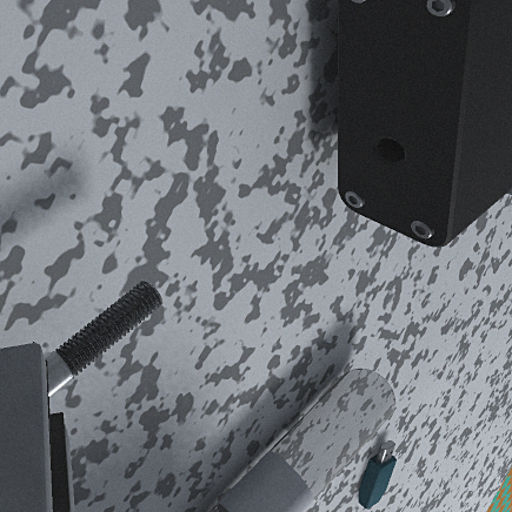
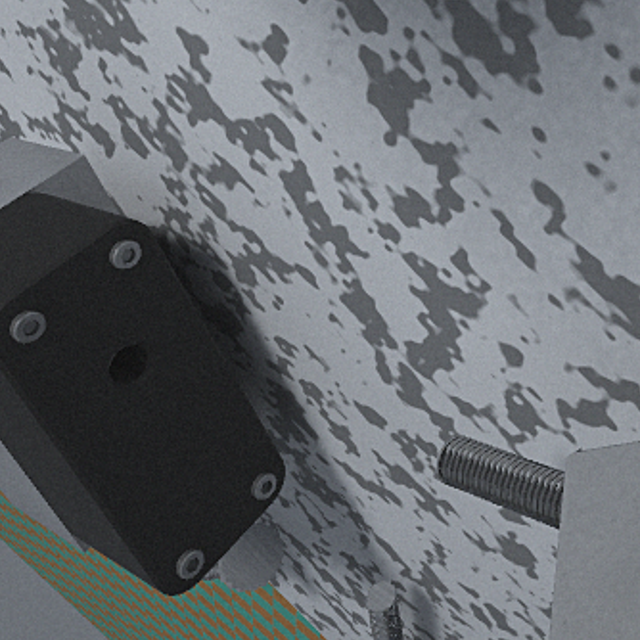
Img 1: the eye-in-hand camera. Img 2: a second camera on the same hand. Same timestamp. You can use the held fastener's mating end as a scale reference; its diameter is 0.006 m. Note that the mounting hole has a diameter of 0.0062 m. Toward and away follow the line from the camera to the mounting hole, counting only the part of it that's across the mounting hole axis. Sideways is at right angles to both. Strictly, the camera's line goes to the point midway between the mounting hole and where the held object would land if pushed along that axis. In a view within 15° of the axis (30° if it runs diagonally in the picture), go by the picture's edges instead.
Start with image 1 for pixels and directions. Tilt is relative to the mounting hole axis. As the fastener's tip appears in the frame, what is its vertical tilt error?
Tip tilted up

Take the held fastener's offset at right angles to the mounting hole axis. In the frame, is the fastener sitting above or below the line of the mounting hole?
Above

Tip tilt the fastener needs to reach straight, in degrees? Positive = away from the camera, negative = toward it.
+3°

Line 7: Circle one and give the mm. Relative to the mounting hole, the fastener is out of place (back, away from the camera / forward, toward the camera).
Back, away from the camera, 3.5 mm
